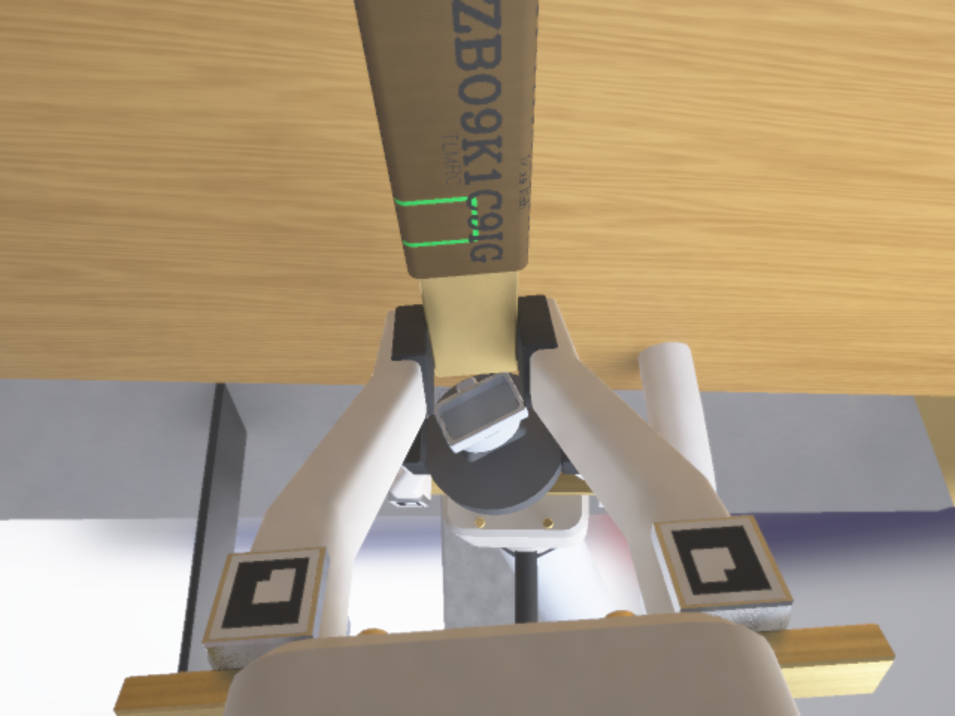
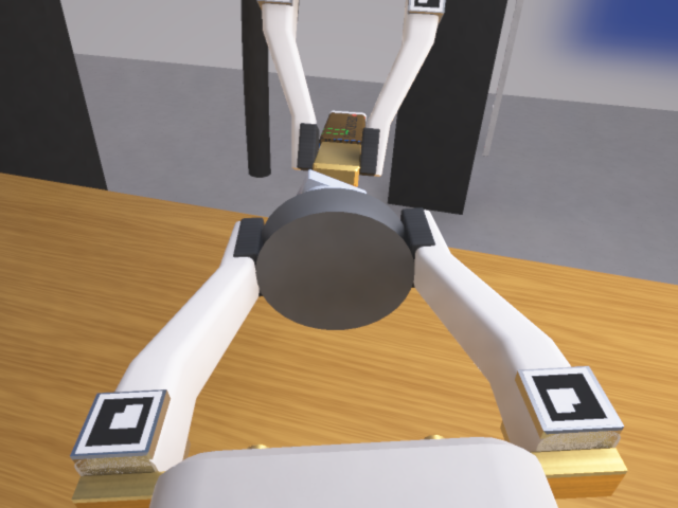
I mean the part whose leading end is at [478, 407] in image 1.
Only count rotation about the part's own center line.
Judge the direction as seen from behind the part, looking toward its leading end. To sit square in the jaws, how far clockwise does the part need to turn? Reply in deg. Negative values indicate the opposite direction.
-27
